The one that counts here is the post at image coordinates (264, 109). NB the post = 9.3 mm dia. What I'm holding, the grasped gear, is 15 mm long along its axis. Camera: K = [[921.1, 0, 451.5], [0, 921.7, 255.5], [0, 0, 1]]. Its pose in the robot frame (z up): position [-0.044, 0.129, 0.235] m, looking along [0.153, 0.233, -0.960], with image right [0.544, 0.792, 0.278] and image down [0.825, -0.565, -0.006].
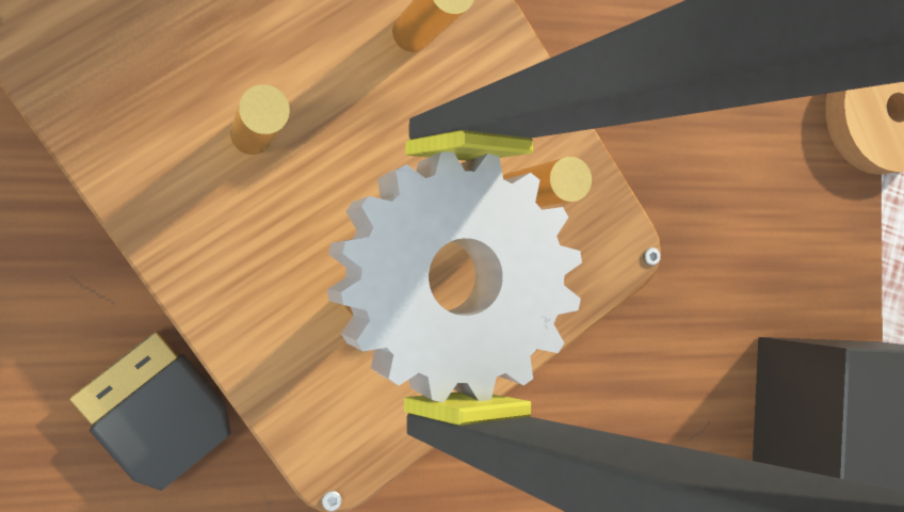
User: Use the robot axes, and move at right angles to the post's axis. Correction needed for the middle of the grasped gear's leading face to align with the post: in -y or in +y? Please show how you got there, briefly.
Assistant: Move right ≈ -28.7 mm, along [0.57, 0.82, 0.00]
Move down in the image ≈ -31.1 mm, along [0.82, -0.57, 0.00]
y: -28.7 × 0.82 + -31.1 × -0.57 = -5.8 mm
So: -y
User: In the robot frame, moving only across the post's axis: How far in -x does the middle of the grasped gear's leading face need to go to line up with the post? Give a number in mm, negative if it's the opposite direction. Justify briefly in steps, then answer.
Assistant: Move right ≈ -28.7 mm, along [0.57, 0.82, 0.00]
Move down in the image ≈ -31.1 mm, along [0.82, -0.57, 0.00]
x: -28.7 × 0.57 + -31.1 × 0.82 = -41.9 mm
So: 41.9
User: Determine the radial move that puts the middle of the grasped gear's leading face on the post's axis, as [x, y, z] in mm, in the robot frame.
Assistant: [-41.9, -6.0, 0.0]
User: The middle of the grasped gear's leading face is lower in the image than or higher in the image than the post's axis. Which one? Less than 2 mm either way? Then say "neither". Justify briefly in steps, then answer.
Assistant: Bottom at [441, 275], post at [264, 109]
Gap along the axis ≈ 21.3 mm
Pushed straight on, it lands at [412, 274]
Its miss has a component of 161.5 px down in the image
Scale that way ≈ 5.2 px/mm
Offset = 161.5 / 5.2 = 31.1 mm
So: Lower
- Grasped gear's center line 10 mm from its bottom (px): [457, 276]
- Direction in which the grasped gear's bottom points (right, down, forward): [-0.28, 0.01, 0.96]
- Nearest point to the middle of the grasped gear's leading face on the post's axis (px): [275, 88]
